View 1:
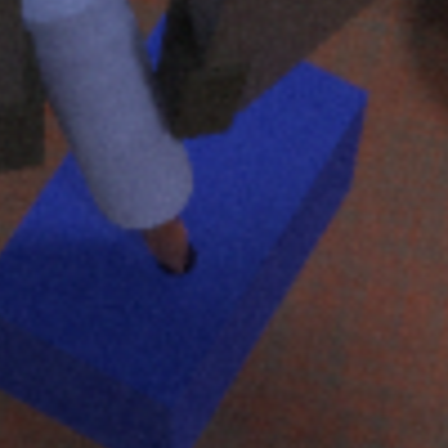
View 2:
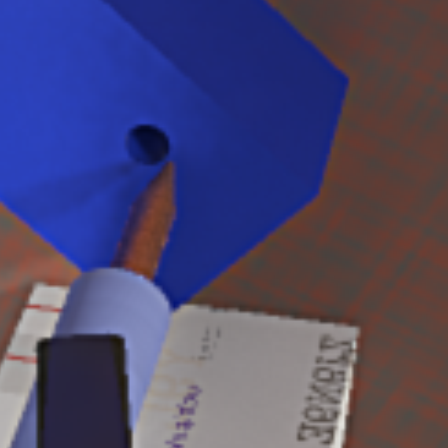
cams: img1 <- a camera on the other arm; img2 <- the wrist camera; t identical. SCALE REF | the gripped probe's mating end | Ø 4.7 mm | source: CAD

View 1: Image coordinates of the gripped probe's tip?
(180, 270)

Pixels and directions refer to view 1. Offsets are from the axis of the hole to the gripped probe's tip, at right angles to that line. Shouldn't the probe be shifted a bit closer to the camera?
No

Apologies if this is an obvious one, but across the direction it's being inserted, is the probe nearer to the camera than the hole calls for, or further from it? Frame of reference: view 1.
nearer

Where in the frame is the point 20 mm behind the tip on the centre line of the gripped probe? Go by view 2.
(122, 296)

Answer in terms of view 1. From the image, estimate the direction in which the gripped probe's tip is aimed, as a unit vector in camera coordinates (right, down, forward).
[0.19, 0.42, 0.89]

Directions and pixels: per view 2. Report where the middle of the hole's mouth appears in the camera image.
(147, 144)

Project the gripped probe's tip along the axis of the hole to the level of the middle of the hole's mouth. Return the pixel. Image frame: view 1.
(180, 281)

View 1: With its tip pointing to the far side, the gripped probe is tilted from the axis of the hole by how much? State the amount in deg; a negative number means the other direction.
0

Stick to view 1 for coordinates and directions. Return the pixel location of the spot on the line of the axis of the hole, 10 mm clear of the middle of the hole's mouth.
(177, 218)

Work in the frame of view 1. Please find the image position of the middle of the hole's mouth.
(176, 257)

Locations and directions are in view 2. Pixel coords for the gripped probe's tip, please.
(170, 163)

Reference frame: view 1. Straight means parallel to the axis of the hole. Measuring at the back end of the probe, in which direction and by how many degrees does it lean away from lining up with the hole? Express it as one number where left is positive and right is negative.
+12°

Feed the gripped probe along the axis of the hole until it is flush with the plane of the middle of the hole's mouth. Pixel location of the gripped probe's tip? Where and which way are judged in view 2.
(175, 149)

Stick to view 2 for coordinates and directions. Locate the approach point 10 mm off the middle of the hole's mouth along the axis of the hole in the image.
(127, 194)
